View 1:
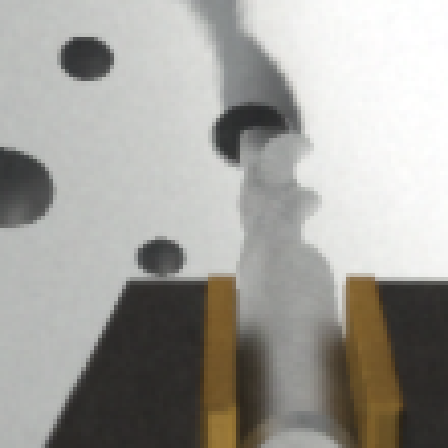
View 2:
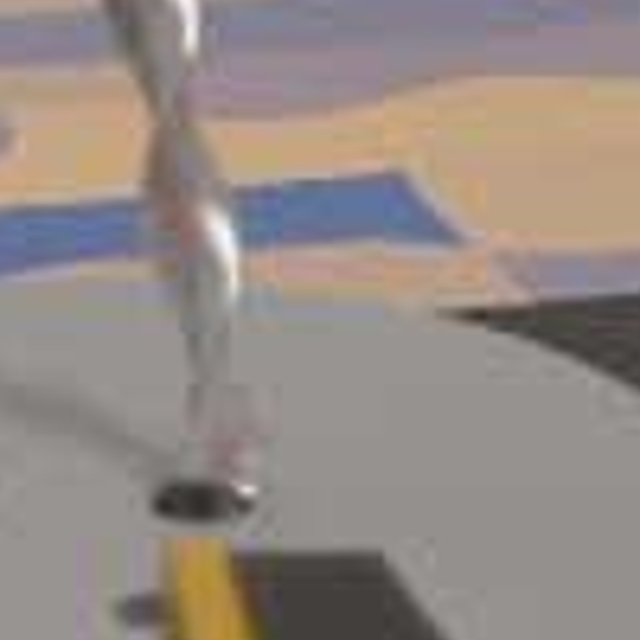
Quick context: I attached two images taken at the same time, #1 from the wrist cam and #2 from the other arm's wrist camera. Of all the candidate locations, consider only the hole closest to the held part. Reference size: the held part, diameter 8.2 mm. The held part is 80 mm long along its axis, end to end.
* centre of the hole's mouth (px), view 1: (251, 137)
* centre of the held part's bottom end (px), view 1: (276, 144)
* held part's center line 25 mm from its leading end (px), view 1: (281, 213)
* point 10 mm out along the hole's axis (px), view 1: (252, 192)
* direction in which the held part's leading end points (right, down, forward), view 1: [0.00, -0.28, 0.96]
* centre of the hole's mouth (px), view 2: (200, 499)
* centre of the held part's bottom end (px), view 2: (230, 472)
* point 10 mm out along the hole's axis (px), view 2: (197, 385)
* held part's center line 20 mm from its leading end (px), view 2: (191, 230)
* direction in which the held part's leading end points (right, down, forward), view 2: [0.16, 0.99, -0.01]
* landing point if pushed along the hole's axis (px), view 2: (230, 492)
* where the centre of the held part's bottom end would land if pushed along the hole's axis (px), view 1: (275, 135)

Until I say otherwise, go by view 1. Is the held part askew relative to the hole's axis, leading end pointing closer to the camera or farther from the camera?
farther

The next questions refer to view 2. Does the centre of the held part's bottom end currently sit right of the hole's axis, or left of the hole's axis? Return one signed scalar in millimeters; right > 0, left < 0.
2.5

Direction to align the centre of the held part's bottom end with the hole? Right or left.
left
